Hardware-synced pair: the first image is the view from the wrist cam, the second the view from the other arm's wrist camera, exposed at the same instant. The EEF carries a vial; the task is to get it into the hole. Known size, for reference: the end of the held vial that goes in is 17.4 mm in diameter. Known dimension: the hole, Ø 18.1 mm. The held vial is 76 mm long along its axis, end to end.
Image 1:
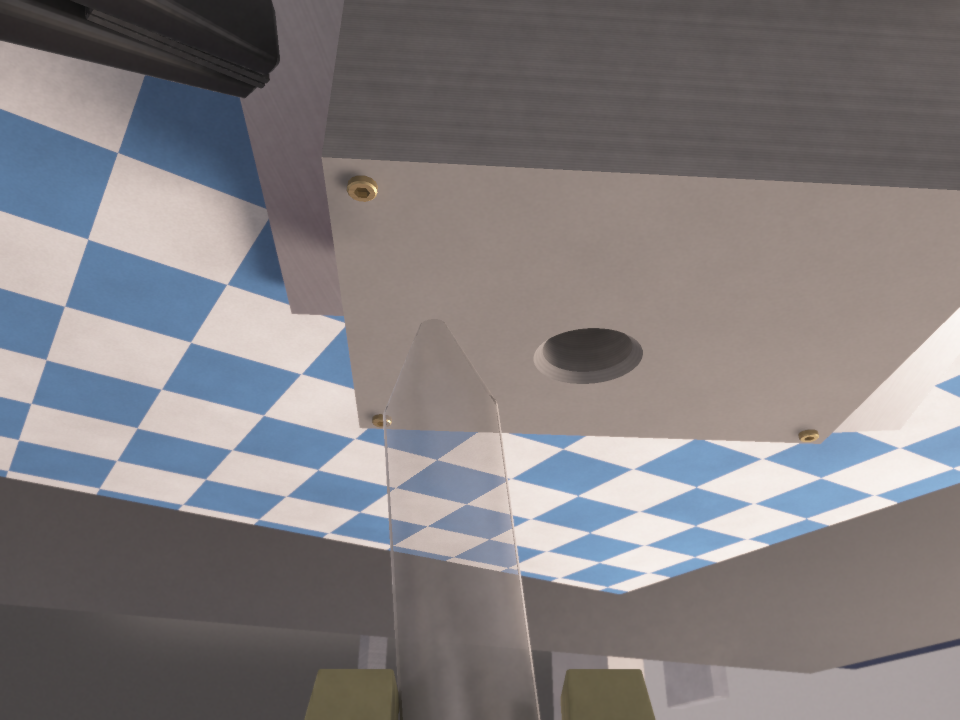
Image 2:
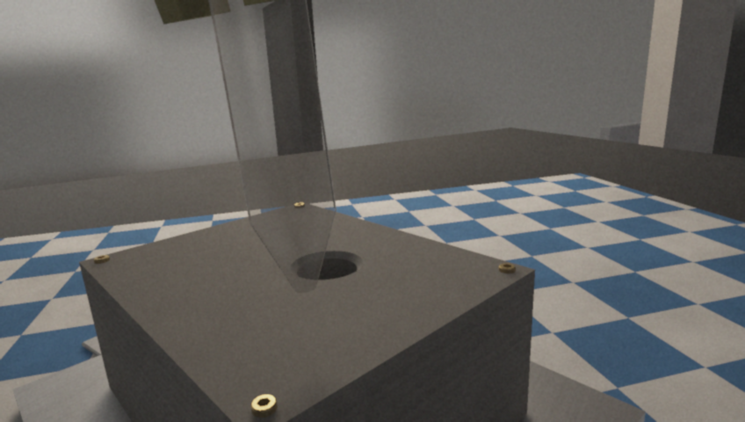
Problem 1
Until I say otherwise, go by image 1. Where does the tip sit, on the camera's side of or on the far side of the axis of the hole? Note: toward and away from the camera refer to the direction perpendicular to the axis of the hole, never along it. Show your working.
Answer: Image 1: tip at (432, 326), hole at (587, 357)
Image 2: tip at (305, 288), hole at (326, 264)
Let g be the gap along the axis, d the offset away from image 1's camera, and s the offset to the right in image 1
s ≈ -27.5 mm
In image 1 it looks -6.8 mm out along the axis: 0.86 g + 0.51 d + 0.05 s = -6.8
In image 2 it looks -4.8 mm across the axis (right is positive): 0.73 d - 0.68 s = -4.8
Solving: g = 12.8 mm, d = -32.2 mm
So: camera's side

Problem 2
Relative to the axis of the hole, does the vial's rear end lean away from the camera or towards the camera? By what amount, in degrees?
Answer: 1 degree away

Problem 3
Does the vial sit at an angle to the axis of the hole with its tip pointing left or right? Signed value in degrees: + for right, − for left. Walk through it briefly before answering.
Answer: Tip at (432, 326)
50 mm back along its center line: (463, 650)
If it were straight, that would be at (418, 651)
The difference has a component of 44.2 px right
At about 7.71 px/mm, that's 44.2 / 7.71 = 5.7 mm
Its rear end leans asin(5.7 / 50) = 7° that way, so its tip points left
So: -7

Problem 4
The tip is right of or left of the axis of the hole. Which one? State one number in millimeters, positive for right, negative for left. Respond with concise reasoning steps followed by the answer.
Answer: Tip at (432, 326), hole at (587, 357)
Gap along the axis ≈ 12.7 mm
Pushed straight in, it lands at (435, 263)
Its miss has a component of 149.3 px left
Scale that way ≈ 5.43 px/mm
Offset = 149.3 / 5.43 = 27.5 mm
So: -27.5
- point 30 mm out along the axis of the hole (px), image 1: (598, 499)
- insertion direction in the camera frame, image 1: [0.01, -0.86, 0.51]
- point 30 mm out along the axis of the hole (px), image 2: (318, 165)
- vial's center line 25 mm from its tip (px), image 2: (286, 169)
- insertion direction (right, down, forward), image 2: [0.05, 0.96, 0.29]
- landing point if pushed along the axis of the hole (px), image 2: (310, 342)
